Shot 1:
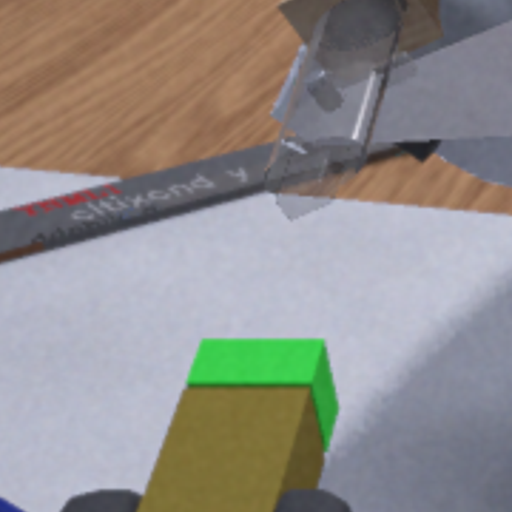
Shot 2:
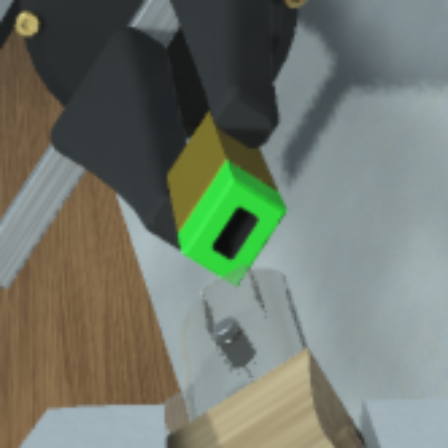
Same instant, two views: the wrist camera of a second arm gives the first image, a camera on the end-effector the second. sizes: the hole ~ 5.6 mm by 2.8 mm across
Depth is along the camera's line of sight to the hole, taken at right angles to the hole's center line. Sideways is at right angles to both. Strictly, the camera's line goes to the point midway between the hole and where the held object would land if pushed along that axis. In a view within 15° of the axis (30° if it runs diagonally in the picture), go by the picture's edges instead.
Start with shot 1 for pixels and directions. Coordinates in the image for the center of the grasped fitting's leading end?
[304, 201]
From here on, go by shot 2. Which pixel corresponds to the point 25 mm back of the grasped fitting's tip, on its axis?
[255, 413]
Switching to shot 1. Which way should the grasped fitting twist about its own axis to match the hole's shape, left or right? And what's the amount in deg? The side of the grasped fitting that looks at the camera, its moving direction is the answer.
Right, 26°
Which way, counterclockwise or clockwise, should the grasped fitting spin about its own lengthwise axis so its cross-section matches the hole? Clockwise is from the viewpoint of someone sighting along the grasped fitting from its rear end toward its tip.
Counterclockwise
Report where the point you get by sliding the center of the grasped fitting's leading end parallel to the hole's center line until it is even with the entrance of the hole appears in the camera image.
[259, 334]
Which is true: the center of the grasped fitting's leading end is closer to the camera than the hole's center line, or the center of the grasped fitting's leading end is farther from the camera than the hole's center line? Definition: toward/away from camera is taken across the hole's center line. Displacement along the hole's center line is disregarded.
Closer
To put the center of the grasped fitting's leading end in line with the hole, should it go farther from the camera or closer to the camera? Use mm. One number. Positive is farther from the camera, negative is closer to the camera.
3
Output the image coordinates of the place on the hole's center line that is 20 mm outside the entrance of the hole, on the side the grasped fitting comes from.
[316, 236]
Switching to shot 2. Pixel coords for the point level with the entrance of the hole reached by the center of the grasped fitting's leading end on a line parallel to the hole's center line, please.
[209, 213]
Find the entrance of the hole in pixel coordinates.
[235, 233]
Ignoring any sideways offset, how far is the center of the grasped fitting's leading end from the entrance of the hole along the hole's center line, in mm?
20 mm
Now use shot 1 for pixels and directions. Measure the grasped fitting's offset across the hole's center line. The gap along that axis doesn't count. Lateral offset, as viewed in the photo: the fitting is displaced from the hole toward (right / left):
Left
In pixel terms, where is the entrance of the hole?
[272, 370]
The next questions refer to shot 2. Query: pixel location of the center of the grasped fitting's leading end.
[229, 286]
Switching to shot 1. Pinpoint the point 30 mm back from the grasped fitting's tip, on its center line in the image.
[358, 28]
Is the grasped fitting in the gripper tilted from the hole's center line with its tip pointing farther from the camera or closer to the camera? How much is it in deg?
Farther, 2°
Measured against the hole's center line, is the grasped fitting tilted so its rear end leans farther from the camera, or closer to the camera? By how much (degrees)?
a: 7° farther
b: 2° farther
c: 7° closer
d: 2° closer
d
